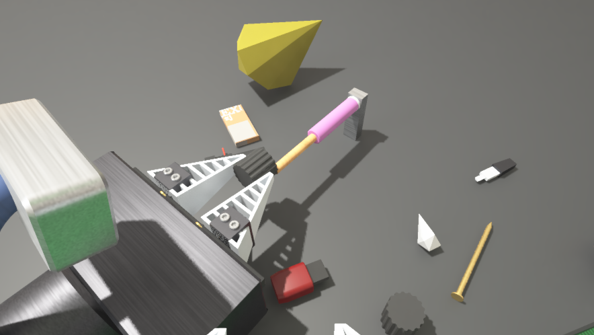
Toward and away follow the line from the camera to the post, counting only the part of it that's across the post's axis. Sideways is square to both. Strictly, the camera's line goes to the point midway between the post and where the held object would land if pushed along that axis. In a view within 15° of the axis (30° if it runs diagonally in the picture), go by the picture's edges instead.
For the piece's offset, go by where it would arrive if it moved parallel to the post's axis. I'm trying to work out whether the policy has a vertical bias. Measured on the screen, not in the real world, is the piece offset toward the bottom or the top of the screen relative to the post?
Top

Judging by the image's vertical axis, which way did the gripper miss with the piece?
Up
